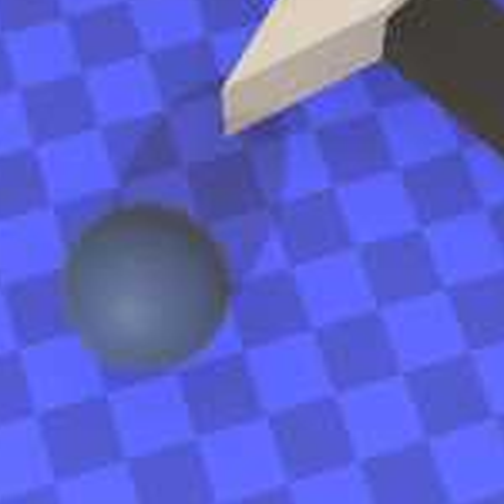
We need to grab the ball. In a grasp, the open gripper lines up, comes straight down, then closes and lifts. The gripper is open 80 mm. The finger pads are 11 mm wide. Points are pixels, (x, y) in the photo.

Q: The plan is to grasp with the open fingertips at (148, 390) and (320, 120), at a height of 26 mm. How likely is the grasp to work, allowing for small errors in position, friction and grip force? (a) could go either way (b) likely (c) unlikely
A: c
